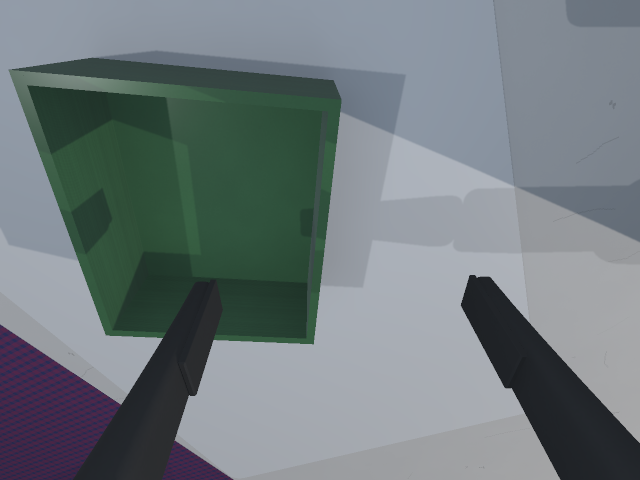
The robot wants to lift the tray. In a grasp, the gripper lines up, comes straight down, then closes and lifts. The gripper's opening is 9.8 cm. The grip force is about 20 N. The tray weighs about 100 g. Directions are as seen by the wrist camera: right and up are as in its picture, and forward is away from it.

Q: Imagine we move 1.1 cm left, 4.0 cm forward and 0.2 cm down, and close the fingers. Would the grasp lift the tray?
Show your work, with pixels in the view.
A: Open fingertips: (221, 286) and (410, 283)
Their height above the table: 2.9 cm
Way in: clear.
The fingers overlap it by 1.8 cm from their tips.
Width at the pads: 0.4 cm
Once gripped, the pads press on it head-on.
Weight: about 100 g
Center of mass: (216, 208), 6.0 cm horizontally from the middle of where it's gripped
The pads can hold that.
Answer: Yes
